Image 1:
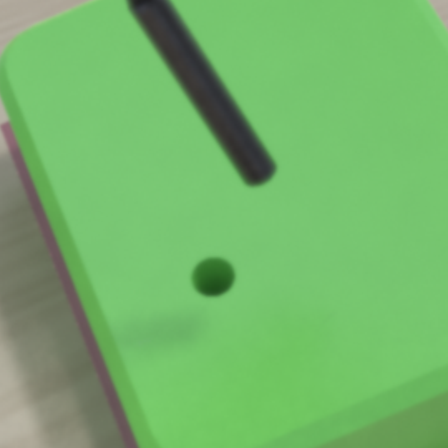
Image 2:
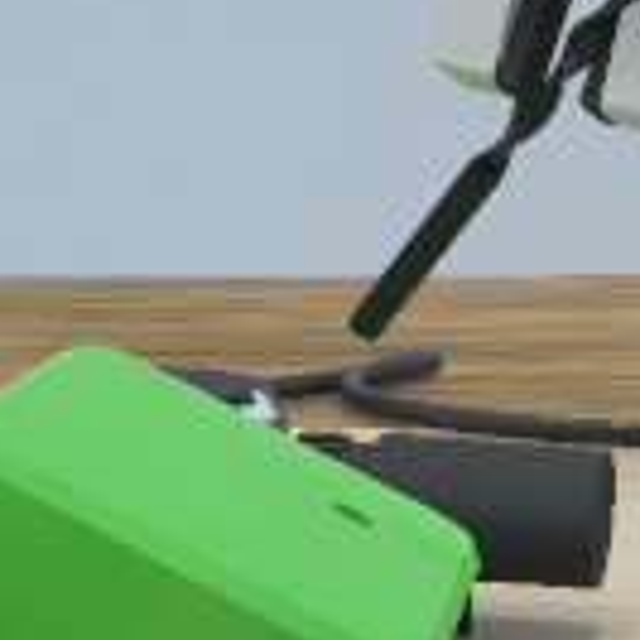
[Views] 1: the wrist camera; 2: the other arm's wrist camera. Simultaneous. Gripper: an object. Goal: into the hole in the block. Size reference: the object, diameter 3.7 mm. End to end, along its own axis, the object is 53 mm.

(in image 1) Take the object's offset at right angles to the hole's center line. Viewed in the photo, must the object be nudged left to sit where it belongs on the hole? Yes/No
Yes

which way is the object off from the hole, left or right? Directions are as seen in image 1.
right

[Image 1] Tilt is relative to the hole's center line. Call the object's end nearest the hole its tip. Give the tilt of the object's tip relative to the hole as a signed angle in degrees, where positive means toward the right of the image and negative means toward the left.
+14°

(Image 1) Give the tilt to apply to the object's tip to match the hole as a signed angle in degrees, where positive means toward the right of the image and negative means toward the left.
-14°

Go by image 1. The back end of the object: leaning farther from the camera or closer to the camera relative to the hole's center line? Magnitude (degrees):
Farther, 22°

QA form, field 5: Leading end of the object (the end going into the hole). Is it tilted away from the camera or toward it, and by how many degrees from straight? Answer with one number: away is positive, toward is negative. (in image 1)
-22°
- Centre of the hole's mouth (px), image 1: [213, 276]
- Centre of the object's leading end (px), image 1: [261, 175]
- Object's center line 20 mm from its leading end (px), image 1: [164, 28]
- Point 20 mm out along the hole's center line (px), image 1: [181, 186]
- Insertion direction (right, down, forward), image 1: [0.23, 0.52, 0.82]
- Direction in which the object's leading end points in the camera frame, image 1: [0.51, 0.69, 0.51]
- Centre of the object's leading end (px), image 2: [362, 329]
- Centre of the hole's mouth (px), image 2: [352, 514]
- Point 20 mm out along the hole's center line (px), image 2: [438, 342]
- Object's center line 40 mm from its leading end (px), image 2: [578, 51]
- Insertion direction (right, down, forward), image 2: [-0.43, 0.89, 0.16]
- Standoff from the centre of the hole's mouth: 1.75 cm
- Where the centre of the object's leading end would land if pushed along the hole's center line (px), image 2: [288, 478]
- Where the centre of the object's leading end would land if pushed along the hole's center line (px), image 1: [282, 255]

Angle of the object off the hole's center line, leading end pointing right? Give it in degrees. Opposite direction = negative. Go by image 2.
-10
